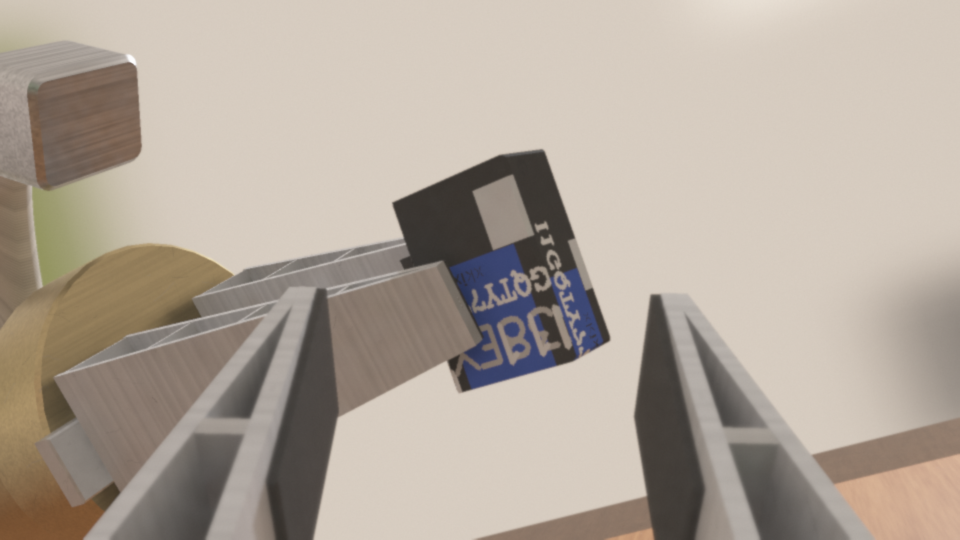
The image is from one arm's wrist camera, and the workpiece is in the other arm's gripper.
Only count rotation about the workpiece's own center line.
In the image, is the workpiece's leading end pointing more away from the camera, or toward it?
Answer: Toward

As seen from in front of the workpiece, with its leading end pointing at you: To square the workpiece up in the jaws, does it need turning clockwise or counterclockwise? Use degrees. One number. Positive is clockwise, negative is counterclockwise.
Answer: -12

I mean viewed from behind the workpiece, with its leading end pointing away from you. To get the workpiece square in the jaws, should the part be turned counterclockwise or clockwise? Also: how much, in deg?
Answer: 12 degrees clockwise

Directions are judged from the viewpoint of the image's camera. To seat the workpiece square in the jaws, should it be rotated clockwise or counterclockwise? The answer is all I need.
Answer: Counterclockwise
